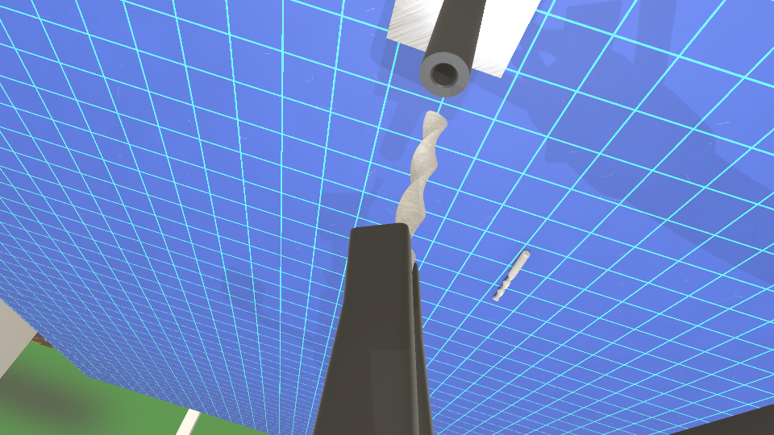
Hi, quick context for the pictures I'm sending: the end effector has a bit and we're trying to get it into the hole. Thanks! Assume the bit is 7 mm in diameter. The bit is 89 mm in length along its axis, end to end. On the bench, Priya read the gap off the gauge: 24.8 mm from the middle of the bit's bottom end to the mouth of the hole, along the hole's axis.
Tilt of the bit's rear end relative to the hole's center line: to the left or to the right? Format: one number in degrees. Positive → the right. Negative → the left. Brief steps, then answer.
Leading end at x=436, y=117
30 mm back along its center line: x=417, y=190
If it were straight, that would be at x=417, y=190
The difference has a component of 0.0 px to the right
At about 4.01 px/mm, that's 0.0 / 4.01 = 0.0 mm
Its rear end leans asin(0.0 / 30) = 0° that way
=> 0
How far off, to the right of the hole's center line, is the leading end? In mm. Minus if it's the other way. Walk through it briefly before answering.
Leading end at x=436, y=117, hole at x=444, y=75
Gap along the axis ≈ 24.8 mm
Pushed straight in, it lands at x=449, y=71
Its miss has a component of 4.3 px to the right
Scale that way ≈ 3.05 px/mm
Offset = 4.3 / 3.05 = 1.4 mm
=> +1.4
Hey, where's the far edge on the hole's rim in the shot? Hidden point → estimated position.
x=441, y=86
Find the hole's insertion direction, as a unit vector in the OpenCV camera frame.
[0.24, -0.75, 0.62]
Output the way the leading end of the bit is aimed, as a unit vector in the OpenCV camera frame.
[0.24, -0.75, 0.62]
